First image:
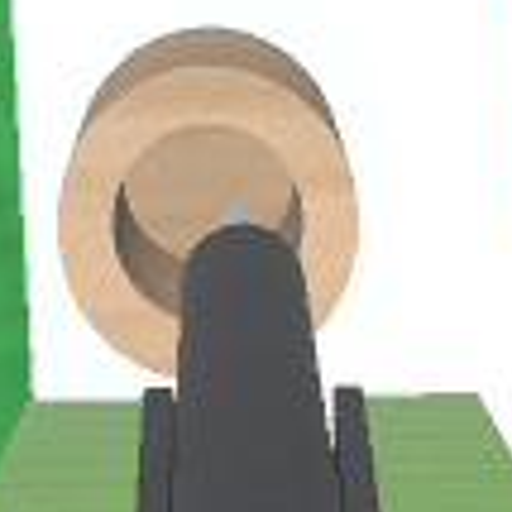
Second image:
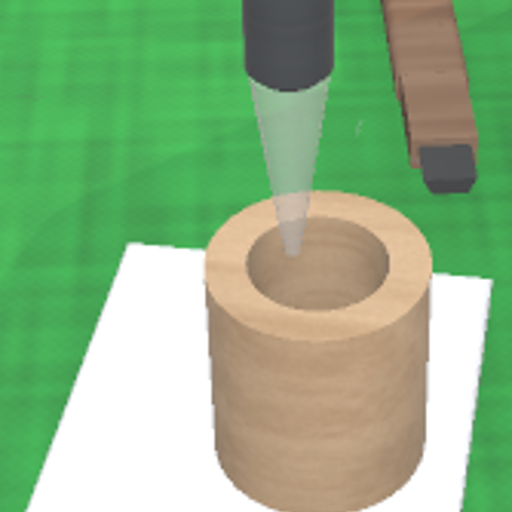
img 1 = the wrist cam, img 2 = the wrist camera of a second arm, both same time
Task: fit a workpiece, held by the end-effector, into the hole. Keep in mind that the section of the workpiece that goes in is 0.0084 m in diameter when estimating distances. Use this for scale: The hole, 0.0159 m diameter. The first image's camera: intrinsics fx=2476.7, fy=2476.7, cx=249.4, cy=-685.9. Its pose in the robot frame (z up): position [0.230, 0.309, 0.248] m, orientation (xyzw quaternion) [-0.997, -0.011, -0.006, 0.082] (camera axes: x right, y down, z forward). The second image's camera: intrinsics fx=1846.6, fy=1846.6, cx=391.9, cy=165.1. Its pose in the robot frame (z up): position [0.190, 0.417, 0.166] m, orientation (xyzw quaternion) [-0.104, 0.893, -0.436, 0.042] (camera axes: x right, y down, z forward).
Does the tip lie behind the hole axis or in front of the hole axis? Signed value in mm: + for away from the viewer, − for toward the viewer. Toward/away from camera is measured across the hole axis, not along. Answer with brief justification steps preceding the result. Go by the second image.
Tip at (292, 252), hole at (318, 262)
Gap along the axis ≈ 2.1 mm
Pushed straight in, it lands at (292, 266)
Its miss has a component of 3.7 px toward the viewer
Scale that way ≈ 5.97 px/mm
Offset = 3.7 / 5.97 = 0.6 mm
Final answer: -0.6

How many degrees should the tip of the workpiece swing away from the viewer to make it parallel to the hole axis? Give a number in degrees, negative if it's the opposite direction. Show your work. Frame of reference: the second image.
Tip at (292, 252)
20 mm back along its center line: (289, 100)
If it were straight, that would be at (288, 104)
The difference has a component of 4.1 px away from the viewer
At about 5.73 px/mm, that's 4.1 / 5.73 = 0.7 mm
Its rear end leans asin(0.7 / 20) = 2° that way, so its tip points toward the viewer
Final answer: 2

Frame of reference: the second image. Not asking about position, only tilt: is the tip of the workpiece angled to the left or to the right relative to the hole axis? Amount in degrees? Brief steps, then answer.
Tip at (292, 252)
20 mm back along its center line: (289, 100)
If it were straight, that would be at (288, 104)
The difference has a component of 1.0 px to the right
At about 9.74 px/mm, that's 1.0 / 9.74 = 0.1 mm
Its rear end leans asin(0.1 / 20) = 0° that way
Final answer: 0 deg
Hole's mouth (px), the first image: (208, 222)
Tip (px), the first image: (238, 211)
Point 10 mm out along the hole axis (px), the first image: (207, 247)
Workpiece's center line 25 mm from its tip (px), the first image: (243, 290)
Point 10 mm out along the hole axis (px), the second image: (317, 191)
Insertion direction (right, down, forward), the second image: [-0.01, 0.79, 0.62]
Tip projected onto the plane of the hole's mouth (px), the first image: (238, 206)
